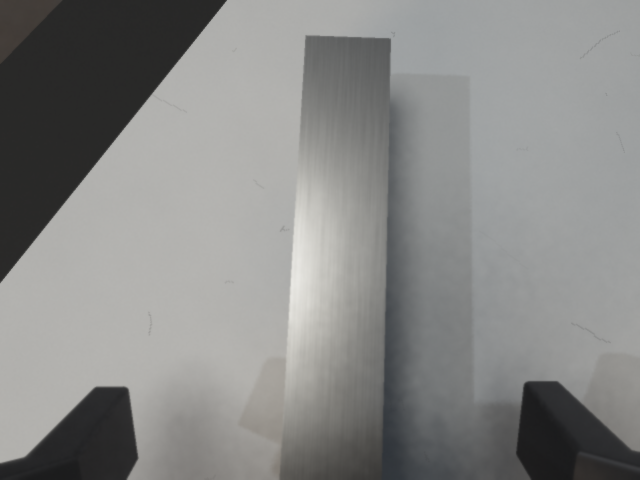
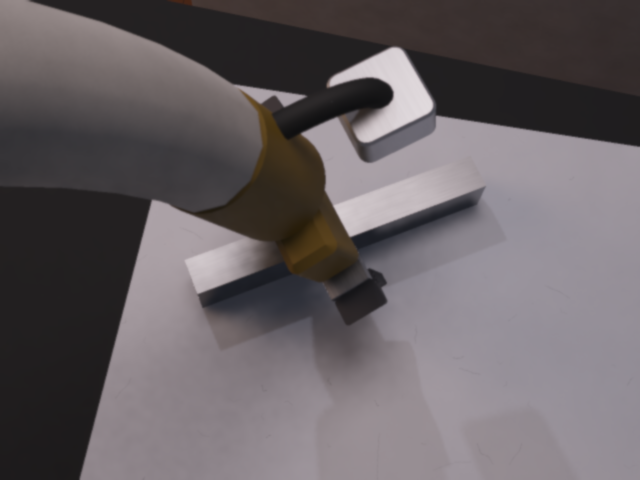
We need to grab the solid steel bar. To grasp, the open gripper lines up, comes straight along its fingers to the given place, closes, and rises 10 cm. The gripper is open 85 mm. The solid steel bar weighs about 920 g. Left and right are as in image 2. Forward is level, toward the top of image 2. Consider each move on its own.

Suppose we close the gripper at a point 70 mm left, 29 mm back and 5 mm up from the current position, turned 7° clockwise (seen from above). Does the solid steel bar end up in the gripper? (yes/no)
no

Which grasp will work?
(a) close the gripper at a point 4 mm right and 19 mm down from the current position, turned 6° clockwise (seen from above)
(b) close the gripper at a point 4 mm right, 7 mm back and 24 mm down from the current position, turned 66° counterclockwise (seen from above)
(a)

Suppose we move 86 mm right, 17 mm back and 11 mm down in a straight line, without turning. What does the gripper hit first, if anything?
The solid steel bar
